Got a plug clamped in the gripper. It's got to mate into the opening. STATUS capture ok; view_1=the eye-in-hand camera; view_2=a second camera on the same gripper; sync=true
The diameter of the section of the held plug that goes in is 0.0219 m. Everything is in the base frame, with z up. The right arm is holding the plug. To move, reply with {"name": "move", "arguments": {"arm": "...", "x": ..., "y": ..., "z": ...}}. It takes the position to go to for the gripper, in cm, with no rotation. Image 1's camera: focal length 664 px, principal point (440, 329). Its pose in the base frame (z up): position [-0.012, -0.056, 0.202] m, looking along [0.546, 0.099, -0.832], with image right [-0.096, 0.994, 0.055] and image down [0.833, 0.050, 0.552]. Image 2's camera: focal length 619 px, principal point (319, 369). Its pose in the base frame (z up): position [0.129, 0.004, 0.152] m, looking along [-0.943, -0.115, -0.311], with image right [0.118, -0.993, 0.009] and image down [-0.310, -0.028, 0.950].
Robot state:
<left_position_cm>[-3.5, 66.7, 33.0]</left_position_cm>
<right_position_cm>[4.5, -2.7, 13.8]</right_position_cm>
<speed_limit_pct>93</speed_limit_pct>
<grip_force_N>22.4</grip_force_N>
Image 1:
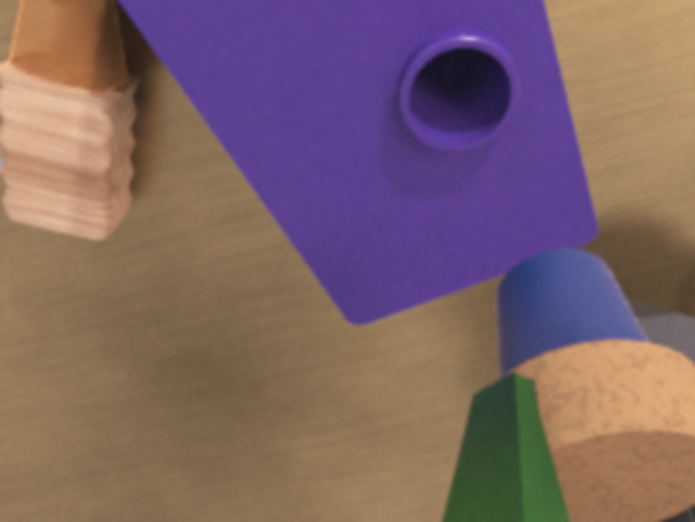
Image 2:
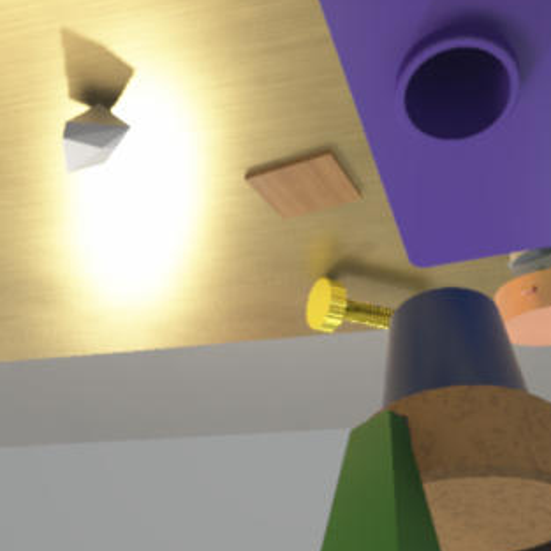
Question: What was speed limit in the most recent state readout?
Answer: 93%
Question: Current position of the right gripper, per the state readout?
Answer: [4.5, -2.7, 13.8]
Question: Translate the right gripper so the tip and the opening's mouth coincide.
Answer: {"name": "move", "arguments": {"arm": "right", "x": 3.2, "y": -3.8, "z": 7.9}}
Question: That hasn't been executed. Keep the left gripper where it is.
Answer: {"name": "move", "arguments": {"arm": "left", "x": -3.5, "y": 66.7, "z": 33.0}}
